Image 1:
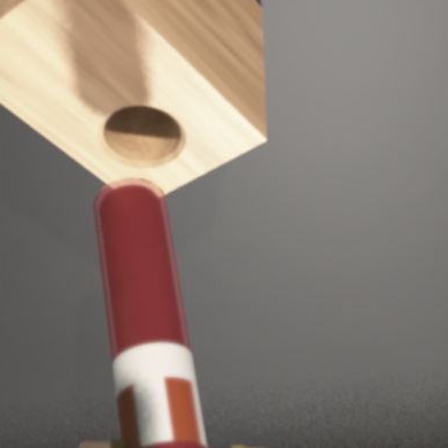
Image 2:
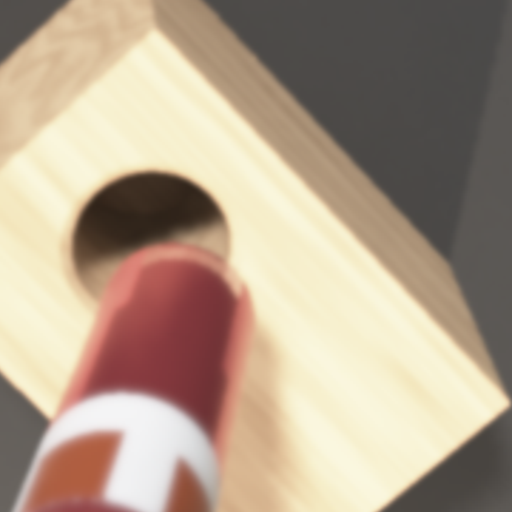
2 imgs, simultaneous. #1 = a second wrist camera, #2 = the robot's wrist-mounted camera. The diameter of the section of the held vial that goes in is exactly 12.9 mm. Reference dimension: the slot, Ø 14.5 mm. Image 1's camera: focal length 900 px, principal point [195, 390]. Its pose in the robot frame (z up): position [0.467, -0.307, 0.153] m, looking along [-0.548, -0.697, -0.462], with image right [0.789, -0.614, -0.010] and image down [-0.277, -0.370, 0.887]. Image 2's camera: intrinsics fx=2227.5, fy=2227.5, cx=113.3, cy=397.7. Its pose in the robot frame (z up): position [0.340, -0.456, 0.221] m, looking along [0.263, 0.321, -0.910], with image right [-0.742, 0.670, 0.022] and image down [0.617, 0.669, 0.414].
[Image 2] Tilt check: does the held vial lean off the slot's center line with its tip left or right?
Right
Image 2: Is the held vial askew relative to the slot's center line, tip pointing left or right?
Right
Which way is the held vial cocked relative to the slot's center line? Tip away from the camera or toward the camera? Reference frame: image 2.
Away
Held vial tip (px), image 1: [129, 198]
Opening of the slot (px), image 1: [142, 138]
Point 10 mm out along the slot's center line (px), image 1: [139, 180]
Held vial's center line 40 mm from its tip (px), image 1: [158, 401]
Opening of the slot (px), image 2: [151, 250]
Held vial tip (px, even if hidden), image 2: [179, 313]
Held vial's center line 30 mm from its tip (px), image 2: [133, 462]
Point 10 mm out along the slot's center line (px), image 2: [156, 292]
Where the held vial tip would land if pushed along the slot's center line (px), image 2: [171, 251]
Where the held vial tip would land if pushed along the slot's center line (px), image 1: [132, 137]
